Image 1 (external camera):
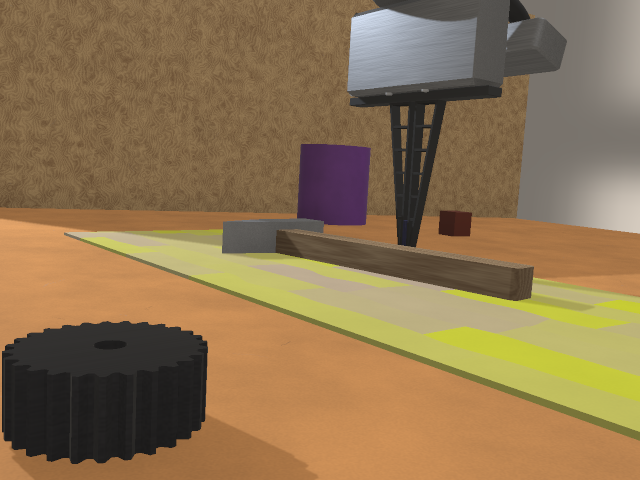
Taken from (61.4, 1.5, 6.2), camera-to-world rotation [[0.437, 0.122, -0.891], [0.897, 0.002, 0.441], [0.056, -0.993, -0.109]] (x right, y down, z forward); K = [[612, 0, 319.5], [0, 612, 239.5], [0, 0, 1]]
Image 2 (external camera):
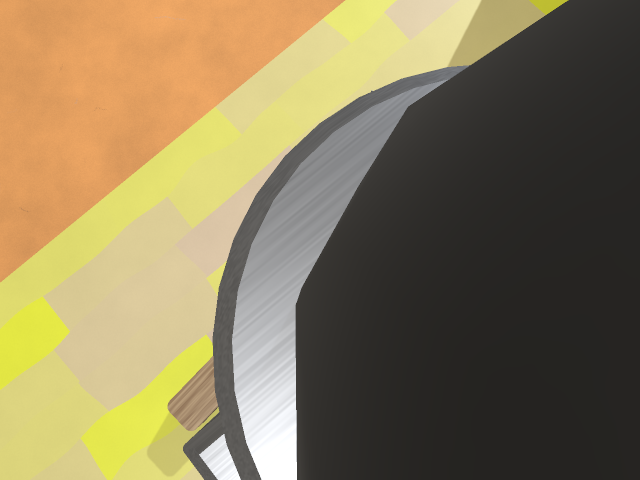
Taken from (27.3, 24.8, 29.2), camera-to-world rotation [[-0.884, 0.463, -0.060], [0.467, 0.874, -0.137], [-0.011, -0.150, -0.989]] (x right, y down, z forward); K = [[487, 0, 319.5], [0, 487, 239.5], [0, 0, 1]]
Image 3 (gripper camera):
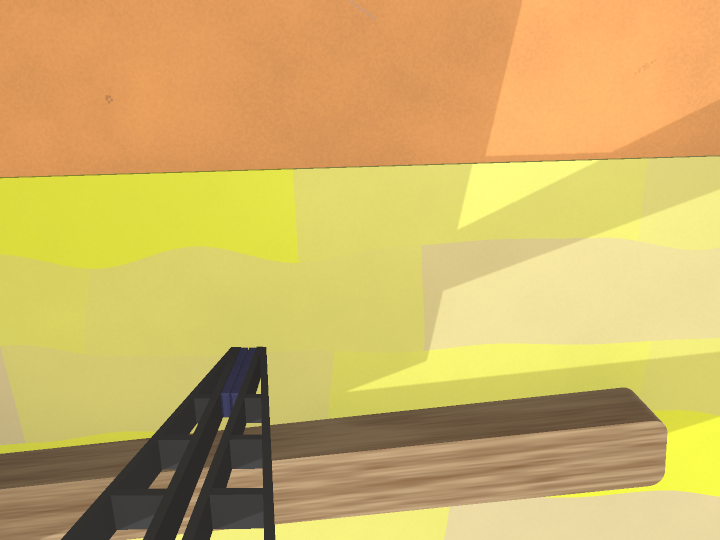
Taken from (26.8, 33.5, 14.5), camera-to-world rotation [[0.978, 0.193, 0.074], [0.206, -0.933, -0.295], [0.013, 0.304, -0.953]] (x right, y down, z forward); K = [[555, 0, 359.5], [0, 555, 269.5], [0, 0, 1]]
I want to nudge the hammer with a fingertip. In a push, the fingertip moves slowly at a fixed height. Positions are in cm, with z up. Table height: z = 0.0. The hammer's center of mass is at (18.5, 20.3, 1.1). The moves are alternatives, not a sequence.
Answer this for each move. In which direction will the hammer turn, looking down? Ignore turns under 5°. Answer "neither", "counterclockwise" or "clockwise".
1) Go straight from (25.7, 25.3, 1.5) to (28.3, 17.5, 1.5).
clockwise
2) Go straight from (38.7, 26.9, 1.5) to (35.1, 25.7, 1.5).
neither
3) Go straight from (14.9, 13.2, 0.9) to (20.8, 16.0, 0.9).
counterclockwise
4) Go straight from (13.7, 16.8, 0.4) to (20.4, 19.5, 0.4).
counterclockwise
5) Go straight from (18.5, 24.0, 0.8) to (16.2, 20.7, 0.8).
counterclockwise
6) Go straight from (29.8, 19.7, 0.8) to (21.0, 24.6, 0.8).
counterclockwise
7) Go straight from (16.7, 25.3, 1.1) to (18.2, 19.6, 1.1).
counterclockwise
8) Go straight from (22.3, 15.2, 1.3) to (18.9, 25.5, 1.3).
counterclockwise
